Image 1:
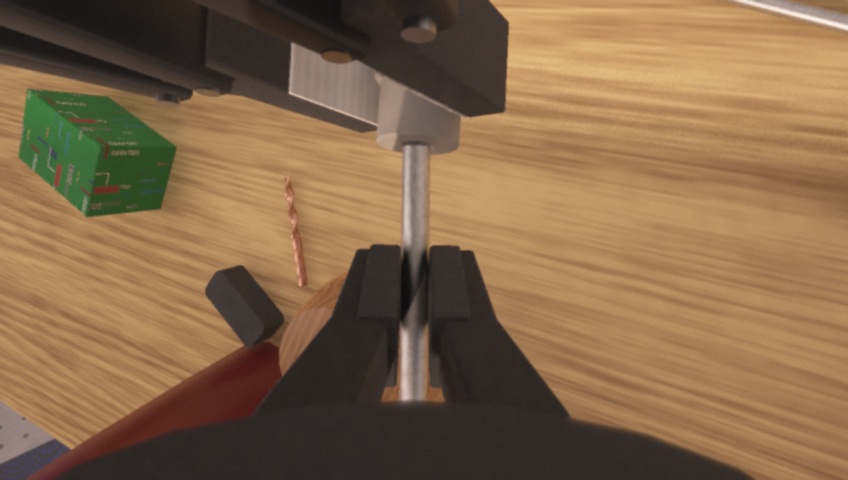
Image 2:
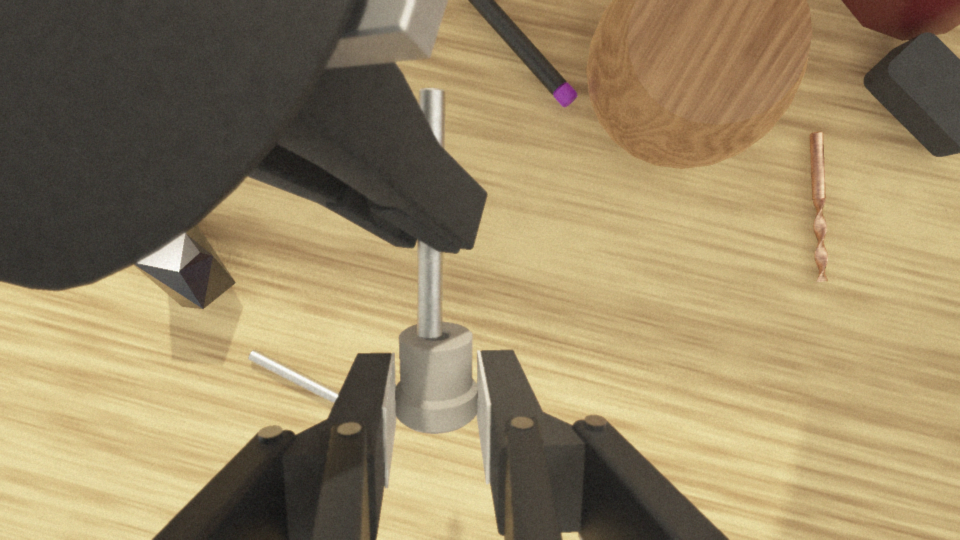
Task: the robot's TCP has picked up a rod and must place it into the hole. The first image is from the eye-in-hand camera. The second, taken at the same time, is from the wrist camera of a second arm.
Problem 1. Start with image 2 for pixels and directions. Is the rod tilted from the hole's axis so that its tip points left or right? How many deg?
Left, 1 degree
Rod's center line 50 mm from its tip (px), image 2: [431, 143]
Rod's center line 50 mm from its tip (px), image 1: [413, 355]

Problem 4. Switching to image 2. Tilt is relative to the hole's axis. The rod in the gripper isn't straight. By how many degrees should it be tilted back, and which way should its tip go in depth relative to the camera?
7°, tip away from the camera

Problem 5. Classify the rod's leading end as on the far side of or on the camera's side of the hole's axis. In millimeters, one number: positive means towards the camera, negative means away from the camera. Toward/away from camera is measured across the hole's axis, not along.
2.5
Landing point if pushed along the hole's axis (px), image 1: [416, 142]
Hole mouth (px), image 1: [417, 145]
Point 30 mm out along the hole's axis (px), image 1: [409, 270]
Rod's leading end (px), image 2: [429, 336]
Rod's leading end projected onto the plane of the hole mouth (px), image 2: [429, 338]
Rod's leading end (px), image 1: [416, 145]
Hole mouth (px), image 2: [435, 334]

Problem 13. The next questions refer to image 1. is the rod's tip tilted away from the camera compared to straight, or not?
no

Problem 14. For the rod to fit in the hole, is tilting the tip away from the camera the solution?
Yes
